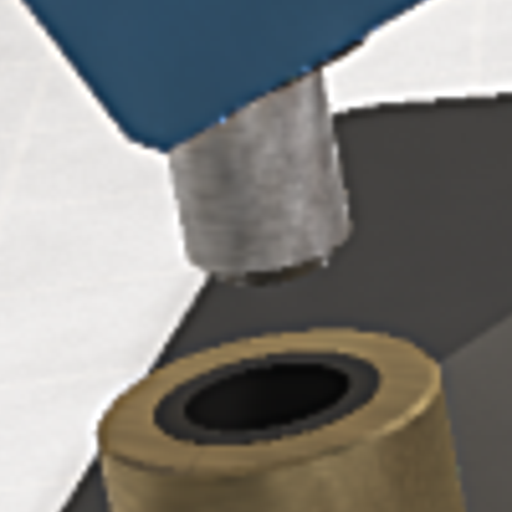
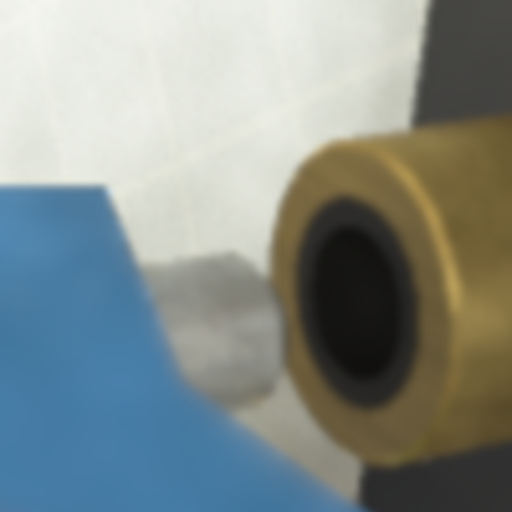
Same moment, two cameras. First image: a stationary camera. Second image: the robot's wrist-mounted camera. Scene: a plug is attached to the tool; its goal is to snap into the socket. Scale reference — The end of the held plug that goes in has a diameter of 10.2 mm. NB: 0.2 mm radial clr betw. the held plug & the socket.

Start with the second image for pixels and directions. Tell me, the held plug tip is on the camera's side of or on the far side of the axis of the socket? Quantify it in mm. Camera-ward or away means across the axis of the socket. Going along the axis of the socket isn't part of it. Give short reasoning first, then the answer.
The second image: tip at x=258, y=327, socket at x=355, y=303
The first image: tip at x=272, y=263, socket at x=267, y=397
Let g be the gap along the axis, d the offset away from the second image's camera, and s the offset downward in the second image
s ≈ 0.5 mm
In the second image it looks 6.3 mm out along the axis: 0.83 g + 0.56 d = 6.3
In the first image it looks 1.8 mm across the axis (right is positive): -0.97 d - 0.23 s = 1.8
Solving: g = 8.9 mm, d = -2.0 mm
=> Camera's side, 2.0 mm

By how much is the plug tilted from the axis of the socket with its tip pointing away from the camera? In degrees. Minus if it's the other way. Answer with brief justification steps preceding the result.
If it were straight, the plug would be seen about 58° from end-on
It's seen about 58° from end-on
Its tail end leans 58 - 58 = 0°
=> 0

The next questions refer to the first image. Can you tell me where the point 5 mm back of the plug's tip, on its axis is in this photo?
x=258, y=188

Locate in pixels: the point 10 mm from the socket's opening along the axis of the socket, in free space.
x=239, y=248

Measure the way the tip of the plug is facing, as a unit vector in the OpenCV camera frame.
[0.13, 0.93, 0.34]

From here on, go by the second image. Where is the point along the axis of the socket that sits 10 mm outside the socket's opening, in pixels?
x=227, y=325

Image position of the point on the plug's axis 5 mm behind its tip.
x=191, y=339

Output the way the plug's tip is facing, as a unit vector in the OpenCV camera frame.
[0.88, -0.17, 0.44]

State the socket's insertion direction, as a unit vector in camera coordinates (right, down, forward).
[0.88, -0.17, 0.44]

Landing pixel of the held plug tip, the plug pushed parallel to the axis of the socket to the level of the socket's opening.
x=373, y=307

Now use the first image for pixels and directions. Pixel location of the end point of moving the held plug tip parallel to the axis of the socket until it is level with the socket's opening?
x=297, y=397
